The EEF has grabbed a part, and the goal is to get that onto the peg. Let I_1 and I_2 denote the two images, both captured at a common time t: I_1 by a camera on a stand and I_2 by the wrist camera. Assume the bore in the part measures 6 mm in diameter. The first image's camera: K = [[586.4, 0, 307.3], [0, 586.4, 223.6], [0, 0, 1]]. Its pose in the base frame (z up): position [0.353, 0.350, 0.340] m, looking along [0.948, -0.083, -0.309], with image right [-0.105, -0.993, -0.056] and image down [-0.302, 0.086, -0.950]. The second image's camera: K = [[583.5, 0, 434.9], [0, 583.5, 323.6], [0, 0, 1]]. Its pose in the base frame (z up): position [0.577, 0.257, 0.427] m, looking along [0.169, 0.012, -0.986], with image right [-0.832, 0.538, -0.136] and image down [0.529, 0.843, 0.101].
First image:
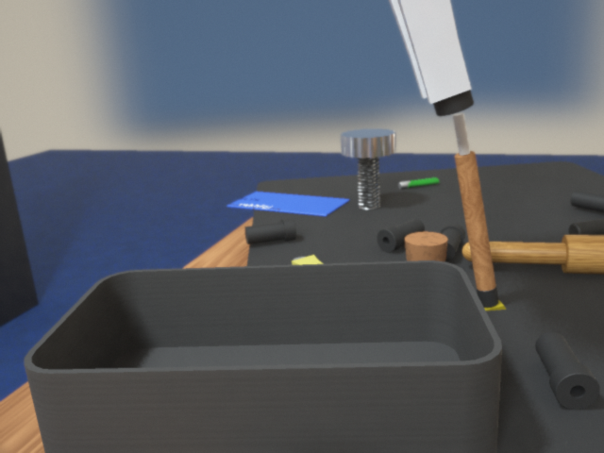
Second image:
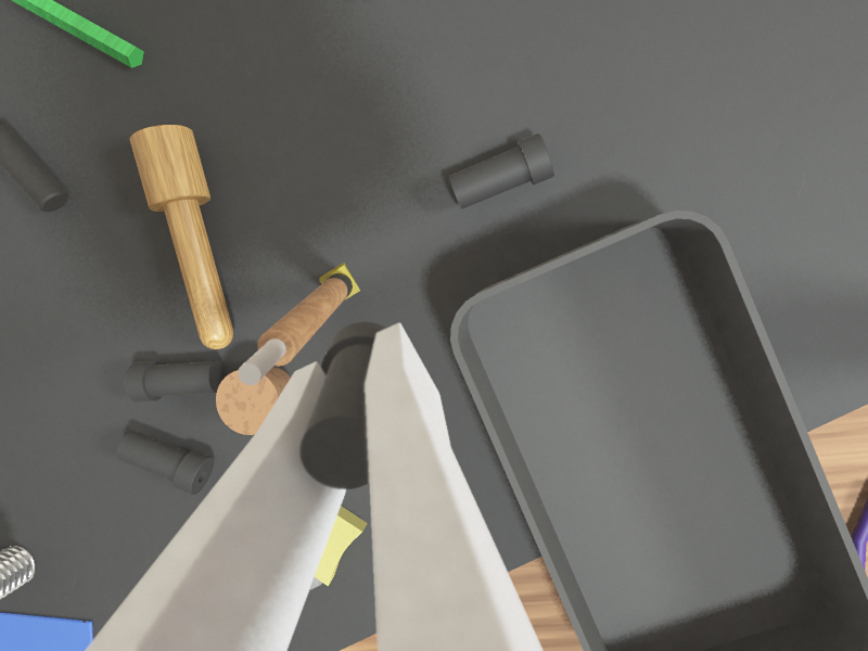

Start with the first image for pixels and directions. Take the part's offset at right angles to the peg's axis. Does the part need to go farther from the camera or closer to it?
Farther from the camera, by 30.6 mm.
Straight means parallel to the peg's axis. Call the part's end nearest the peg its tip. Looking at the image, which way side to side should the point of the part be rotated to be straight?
Left
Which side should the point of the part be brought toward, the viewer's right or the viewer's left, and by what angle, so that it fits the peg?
The viewer's left, 7°
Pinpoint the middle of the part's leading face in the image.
(455, 109)
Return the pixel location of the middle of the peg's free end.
(458, 114)
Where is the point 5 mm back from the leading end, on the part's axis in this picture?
(452, 99)
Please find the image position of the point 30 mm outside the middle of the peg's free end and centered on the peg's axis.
(448, 54)
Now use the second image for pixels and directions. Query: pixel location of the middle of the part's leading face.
(366, 358)
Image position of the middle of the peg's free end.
(249, 374)
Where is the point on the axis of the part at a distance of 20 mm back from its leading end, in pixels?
(355, 402)
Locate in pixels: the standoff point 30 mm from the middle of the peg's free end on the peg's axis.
(194, 428)
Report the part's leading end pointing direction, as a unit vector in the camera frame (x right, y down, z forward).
[-0.01, -0.36, 0.93]
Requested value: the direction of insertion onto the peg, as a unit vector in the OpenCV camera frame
[0.04, -0.26, 0.97]
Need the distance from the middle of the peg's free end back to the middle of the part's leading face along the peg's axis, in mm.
8.4
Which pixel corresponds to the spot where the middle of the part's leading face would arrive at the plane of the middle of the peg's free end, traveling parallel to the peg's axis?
(372, 346)
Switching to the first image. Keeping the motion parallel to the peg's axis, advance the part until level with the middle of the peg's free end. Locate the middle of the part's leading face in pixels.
(458, 127)
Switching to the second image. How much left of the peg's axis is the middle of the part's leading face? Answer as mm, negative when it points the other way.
-29.7
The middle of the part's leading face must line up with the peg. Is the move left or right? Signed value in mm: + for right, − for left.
-29.7
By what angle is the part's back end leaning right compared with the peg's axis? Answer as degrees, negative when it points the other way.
3
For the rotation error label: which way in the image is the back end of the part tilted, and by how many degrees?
Right, 3°
